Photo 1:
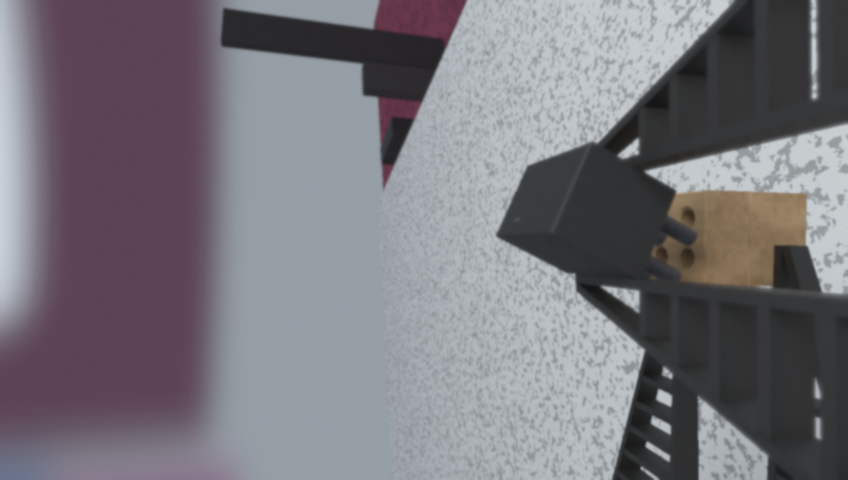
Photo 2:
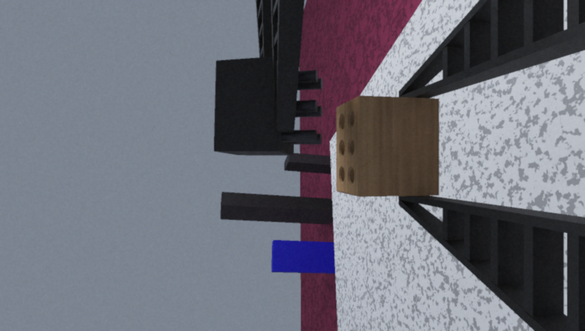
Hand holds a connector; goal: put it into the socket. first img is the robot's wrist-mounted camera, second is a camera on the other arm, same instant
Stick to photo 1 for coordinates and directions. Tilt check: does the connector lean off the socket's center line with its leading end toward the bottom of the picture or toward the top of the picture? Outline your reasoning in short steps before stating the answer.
Leading end at (653, 257)
20 mm back along its center line: (570, 211)
If it were straight, that would be at (559, 256)
The difference has a component of 45.0 px toward the top of the picture
At about 5.28 px/mm, that's 45.0 / 5.28 = 8.5 mm
Its tail end leans asin(8.5 / 20) = 25° that way, so its leading end points toward the bottom of the picture
=> Down

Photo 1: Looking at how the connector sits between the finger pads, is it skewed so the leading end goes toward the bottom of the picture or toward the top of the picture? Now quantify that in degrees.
Down, 25°

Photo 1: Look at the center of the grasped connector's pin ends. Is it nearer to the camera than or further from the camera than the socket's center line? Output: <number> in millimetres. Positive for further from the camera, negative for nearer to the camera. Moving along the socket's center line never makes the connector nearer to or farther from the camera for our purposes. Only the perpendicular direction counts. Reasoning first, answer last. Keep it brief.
Photo 1: leading end at (653, 257), socket at (660, 237)
Photo 2: leading end at (318, 108), socket at (346, 147)
Let g be the gap along the axis, d the offset away from photo 1's camera, and s the offset downward in photo 1
s ≈ 4.1 mm
In photo 1 it looks 1.1 mm out along the axis: 0.8 g + 0.6 d - 0.01 s = 1.1
In photo 2 it looks -10.8 mm across the axis (down is positive): 1.0 d - 0.07 s = -10.8
Solving: g = 9.3 mm, d = -10.5 mm
=> -10.5

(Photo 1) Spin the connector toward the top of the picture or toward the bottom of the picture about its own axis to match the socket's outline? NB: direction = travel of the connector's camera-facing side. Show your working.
Across its leading end, its midline runs from (643, 280) to (662, 234)
Matched to the socket, that would run from (643, 280) to (663, 234)
So it's rolled about 2° toward the top of the picture
=> Down

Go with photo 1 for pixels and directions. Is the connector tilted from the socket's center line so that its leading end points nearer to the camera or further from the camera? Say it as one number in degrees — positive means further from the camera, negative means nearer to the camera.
1
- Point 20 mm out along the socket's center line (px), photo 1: (577, 236)
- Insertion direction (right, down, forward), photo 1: [0.98, 0.01, 0.21]
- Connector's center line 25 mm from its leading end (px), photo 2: (235, 111)
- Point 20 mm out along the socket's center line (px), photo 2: (278, 147)
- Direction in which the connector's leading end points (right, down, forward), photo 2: [0.97, 0.01, -0.25]
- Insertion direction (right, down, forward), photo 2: [0.98, 0.00, 0.19]
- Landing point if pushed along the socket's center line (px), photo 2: (350, 109)
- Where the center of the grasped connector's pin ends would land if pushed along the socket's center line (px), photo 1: (694, 257)

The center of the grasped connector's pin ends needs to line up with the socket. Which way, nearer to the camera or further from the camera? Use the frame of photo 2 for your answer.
Further

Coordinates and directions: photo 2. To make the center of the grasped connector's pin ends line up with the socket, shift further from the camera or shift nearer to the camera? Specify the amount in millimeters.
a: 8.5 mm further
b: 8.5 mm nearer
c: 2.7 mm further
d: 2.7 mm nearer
c
